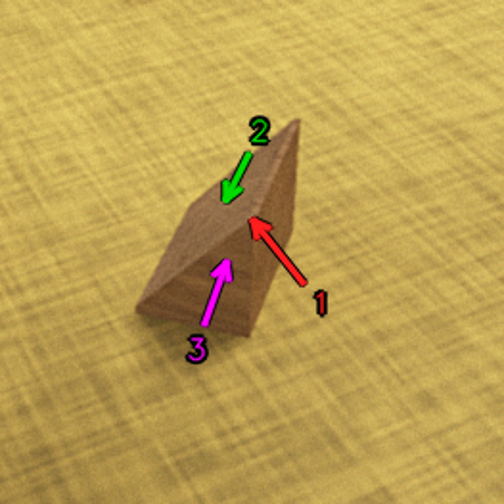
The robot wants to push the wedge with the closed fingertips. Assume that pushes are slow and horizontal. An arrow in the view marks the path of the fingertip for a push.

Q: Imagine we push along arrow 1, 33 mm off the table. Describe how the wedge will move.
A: It slides, and turns clockwise by about 25° (seen from above).
